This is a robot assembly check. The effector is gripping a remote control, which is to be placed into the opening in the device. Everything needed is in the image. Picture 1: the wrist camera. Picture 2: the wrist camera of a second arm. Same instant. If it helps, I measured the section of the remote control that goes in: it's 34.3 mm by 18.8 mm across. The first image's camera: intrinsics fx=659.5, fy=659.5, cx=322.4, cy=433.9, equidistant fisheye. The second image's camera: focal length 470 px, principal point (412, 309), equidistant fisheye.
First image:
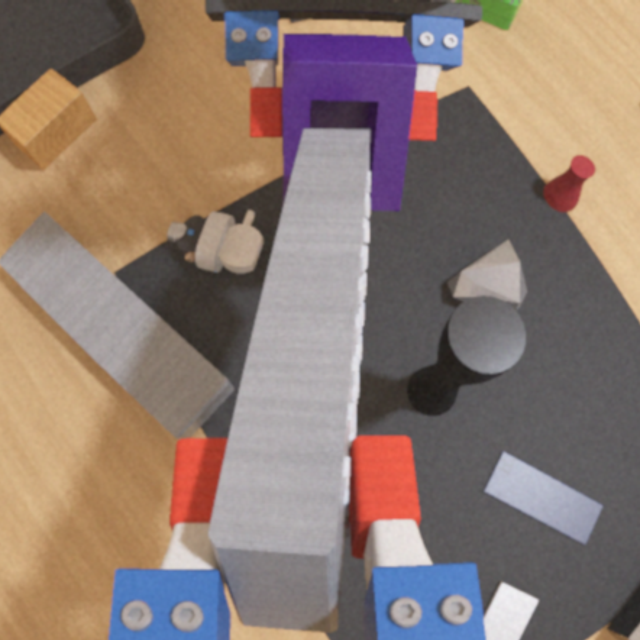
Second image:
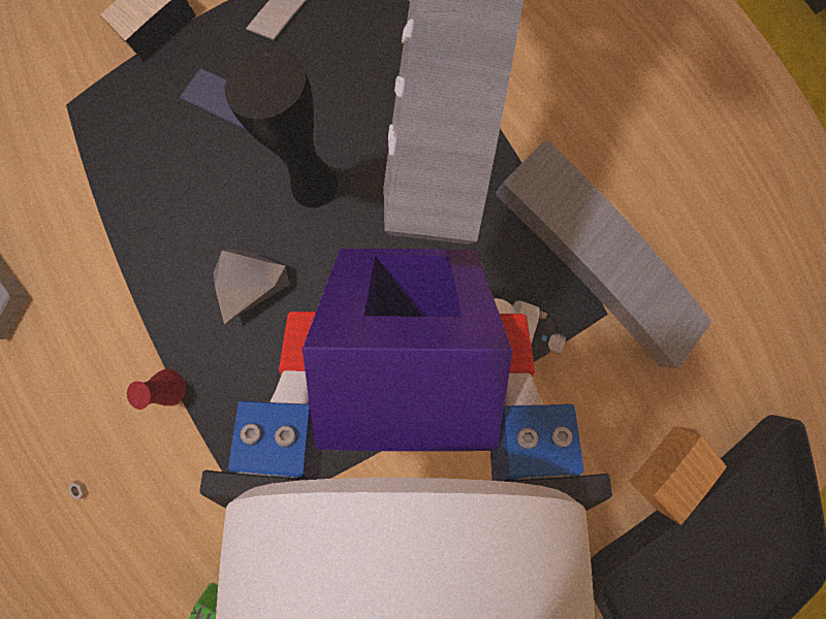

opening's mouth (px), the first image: (341, 150)
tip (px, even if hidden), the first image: (337, 177)
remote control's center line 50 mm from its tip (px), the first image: (323, 278)
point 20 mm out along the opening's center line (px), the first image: (345, 182)
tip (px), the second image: (423, 215)
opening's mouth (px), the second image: (412, 281)
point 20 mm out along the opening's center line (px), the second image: (413, 203)
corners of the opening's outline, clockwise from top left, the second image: (375, 255), (449, 256), (462, 317), (364, 316)
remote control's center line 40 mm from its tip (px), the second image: (451, 44)
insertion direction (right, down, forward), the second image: [-0.02, 0.89, 0.46]
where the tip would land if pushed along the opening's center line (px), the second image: (421, 281)
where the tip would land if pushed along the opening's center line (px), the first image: (334, 150)
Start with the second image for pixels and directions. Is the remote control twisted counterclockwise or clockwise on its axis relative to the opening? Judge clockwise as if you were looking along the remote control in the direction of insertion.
counterclockwise
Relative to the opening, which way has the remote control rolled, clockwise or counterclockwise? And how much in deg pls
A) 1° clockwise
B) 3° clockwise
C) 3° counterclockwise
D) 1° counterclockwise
C
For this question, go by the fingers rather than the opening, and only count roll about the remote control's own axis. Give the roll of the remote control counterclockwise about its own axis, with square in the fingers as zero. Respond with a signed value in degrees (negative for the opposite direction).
3
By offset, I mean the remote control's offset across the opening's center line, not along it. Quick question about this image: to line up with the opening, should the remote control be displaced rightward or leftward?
It should be displaced leftward.
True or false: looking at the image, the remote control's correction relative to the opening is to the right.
False
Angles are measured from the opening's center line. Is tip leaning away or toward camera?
away
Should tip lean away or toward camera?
toward
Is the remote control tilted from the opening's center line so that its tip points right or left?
left
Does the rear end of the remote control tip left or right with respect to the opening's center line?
right
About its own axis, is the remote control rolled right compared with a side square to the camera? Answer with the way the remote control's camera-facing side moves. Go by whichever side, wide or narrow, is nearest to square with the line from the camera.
yes
